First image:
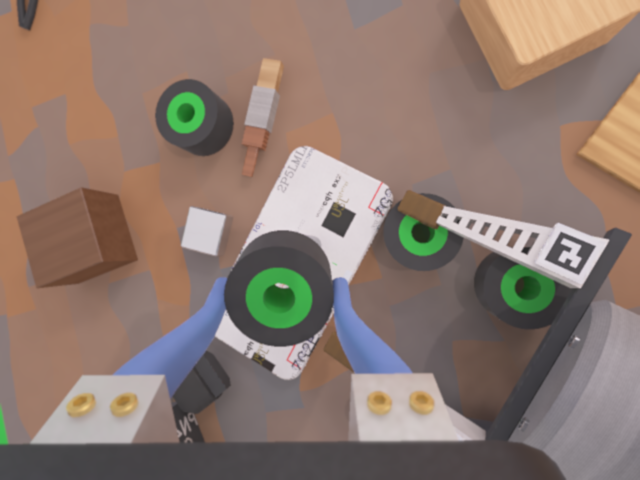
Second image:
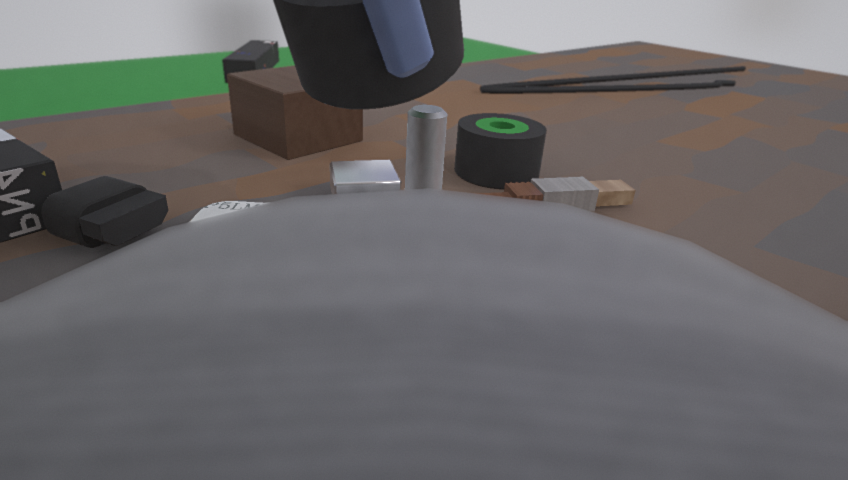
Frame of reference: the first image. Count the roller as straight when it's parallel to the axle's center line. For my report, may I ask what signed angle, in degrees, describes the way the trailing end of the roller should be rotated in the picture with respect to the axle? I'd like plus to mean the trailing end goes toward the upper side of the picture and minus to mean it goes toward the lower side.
+18.8°
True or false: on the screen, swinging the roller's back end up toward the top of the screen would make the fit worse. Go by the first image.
False
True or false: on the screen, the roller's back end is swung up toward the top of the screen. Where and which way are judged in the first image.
False
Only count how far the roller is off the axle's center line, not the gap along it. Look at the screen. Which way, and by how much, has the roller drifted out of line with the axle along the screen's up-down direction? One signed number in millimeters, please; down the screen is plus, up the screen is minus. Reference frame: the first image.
+12.0 mm
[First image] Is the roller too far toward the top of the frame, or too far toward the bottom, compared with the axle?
Too far toward the bottom
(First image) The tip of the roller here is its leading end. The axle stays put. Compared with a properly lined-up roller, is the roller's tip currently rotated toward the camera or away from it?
The tip is rotated 10.0° away from the camera.
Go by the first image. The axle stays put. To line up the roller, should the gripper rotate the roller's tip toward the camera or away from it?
Rotate the tip 10.0° toward the camera.
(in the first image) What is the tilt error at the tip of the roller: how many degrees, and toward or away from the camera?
10.0° away from the camera
